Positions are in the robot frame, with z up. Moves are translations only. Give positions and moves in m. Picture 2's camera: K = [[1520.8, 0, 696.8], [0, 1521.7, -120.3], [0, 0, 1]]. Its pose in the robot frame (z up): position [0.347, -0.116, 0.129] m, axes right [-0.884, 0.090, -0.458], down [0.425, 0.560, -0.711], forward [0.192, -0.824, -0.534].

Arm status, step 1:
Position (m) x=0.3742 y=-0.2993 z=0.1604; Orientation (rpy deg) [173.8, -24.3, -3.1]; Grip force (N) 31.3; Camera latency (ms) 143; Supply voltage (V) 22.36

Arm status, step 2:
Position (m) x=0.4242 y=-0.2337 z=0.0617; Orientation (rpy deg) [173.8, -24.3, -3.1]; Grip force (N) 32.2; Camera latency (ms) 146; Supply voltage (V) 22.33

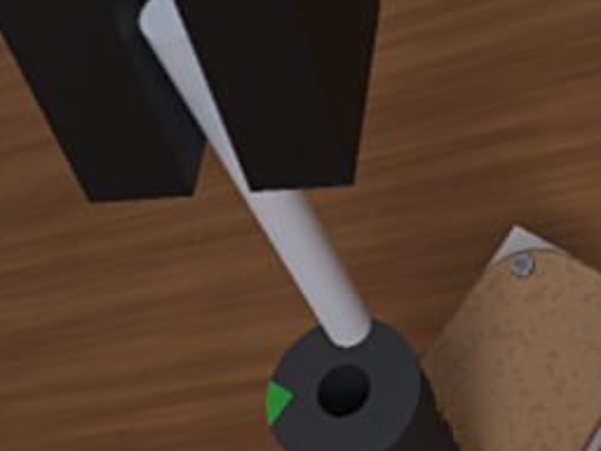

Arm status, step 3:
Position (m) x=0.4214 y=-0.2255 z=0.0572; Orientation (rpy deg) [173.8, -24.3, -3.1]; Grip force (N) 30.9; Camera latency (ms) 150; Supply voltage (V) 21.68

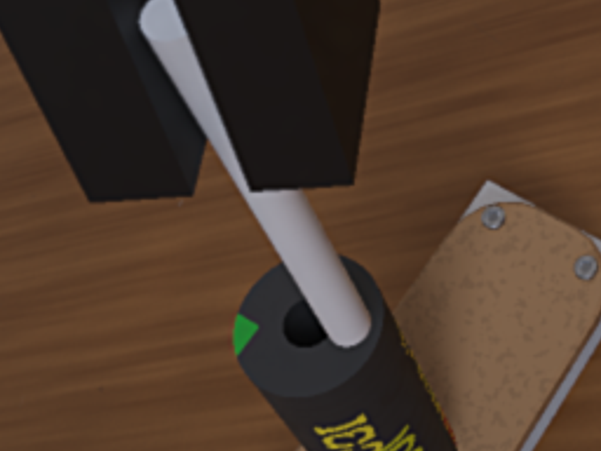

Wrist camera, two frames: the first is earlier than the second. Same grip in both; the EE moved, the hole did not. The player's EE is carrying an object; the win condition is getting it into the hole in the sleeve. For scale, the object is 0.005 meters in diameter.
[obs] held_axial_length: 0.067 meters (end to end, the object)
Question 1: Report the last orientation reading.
[173.8, -24.3, -3.1]

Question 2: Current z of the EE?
0.0572
